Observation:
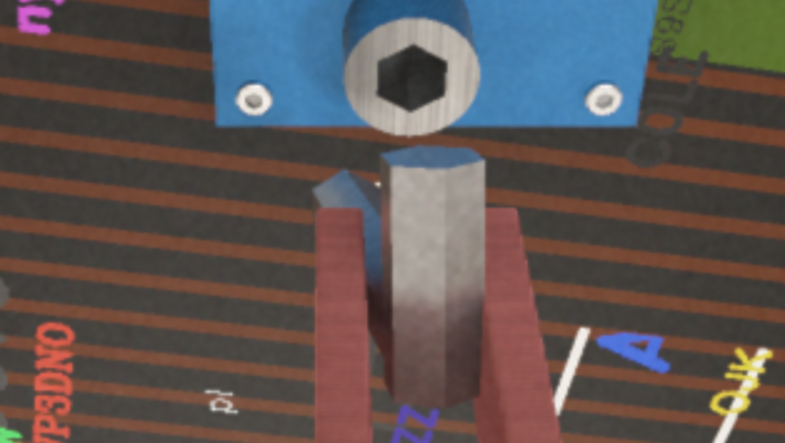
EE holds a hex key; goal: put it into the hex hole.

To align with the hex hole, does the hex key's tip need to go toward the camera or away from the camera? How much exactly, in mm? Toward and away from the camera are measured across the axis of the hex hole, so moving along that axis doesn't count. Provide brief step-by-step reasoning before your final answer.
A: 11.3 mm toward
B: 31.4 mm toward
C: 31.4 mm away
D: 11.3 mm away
Tip at (344, 204), hex hole at (411, 78)
Gap along the axis ≈ 10.4 mm
Pushed straight in, it lands at (343, 157)
Its miss has a component of 74.3 px away from the camera
Scale that way ≈ 6.6 px/mm
Offset = 74.3 / 6.6 = 11.3 mm
Answer: A
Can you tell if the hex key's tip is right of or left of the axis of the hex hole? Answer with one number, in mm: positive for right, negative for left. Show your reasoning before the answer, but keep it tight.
Tip at (344, 204), hex hole at (411, 78)
Gap along the axis ≈ 10.4 mm
Pushed straight in, it lands at (343, 157)
Its miss has a component of 72.5 px left
Scale that way ≈ 7.82 px/mm
Offset = 72.5 / 7.82 = 9.3 mm
Answer: -9.3
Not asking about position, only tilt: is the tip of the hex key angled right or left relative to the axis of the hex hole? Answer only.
Left
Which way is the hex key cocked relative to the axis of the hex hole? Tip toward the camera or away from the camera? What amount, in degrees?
21° away
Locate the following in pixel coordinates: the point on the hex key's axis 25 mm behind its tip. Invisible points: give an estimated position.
(383, 264)
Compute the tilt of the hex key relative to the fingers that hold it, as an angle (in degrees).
23
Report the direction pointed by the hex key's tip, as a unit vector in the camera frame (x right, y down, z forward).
[-0.15, -0.27, 0.95]
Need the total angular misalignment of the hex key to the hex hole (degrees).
23
